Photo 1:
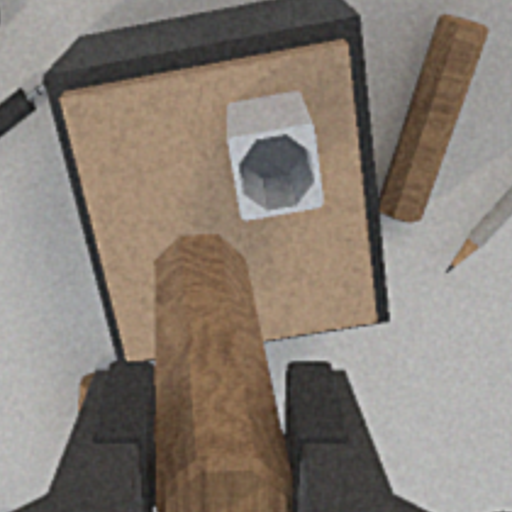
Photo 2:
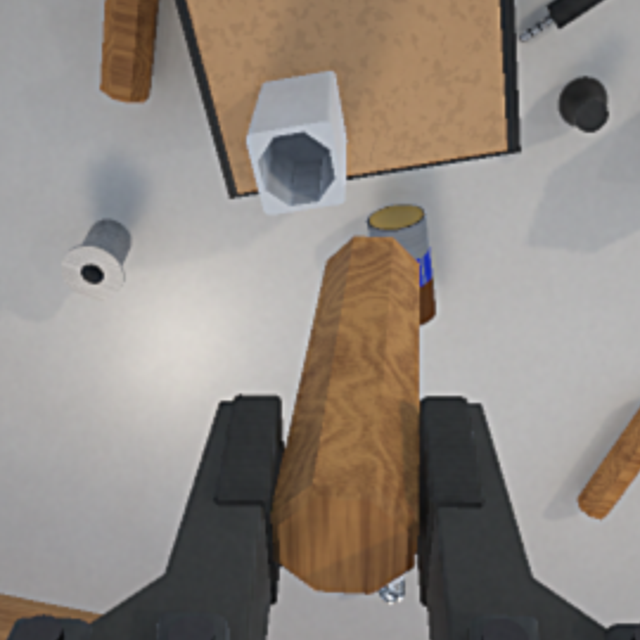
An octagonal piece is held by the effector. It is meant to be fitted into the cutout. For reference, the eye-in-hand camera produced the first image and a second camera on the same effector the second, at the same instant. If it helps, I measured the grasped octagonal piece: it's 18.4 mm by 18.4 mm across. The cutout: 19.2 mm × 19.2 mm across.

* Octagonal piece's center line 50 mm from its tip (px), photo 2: (357, 421)
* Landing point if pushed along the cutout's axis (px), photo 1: (204, 185)
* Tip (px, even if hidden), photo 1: (200, 274)
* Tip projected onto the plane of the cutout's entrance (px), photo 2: (369, 158)
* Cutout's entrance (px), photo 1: (276, 173)
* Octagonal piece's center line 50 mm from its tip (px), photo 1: (214, 407)

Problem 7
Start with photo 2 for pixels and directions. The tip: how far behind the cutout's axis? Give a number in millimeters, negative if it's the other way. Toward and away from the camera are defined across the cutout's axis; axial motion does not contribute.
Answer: -4.6

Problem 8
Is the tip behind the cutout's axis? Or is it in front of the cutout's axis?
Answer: In front

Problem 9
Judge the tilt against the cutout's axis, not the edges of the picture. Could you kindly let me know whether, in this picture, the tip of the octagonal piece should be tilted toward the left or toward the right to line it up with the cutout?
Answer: The tip should be tilted toward the left.

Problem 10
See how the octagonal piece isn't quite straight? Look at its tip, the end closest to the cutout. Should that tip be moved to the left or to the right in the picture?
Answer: Left
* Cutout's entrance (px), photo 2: (296, 170)

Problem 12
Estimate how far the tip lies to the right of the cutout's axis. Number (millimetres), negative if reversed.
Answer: 18.7

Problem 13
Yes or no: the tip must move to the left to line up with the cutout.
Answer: Yes
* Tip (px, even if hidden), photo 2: (372, 277)

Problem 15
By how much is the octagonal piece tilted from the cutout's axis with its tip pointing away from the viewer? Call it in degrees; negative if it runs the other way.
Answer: 2.9

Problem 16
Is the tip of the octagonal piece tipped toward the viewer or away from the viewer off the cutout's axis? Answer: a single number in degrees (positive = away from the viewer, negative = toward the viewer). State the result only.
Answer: 2.9
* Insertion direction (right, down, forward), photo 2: [0.00, -0.63, 0.78]

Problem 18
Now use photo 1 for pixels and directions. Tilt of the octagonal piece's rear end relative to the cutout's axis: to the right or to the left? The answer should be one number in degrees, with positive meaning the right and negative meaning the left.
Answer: 3.4
